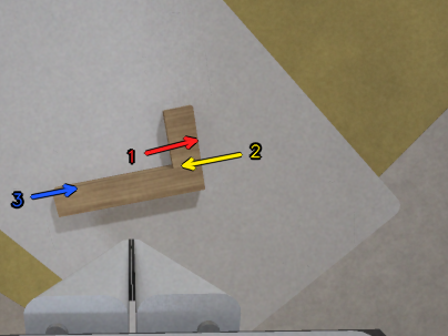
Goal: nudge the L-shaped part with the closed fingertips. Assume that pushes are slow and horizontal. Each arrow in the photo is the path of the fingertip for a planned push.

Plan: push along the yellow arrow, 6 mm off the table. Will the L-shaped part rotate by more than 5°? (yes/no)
no
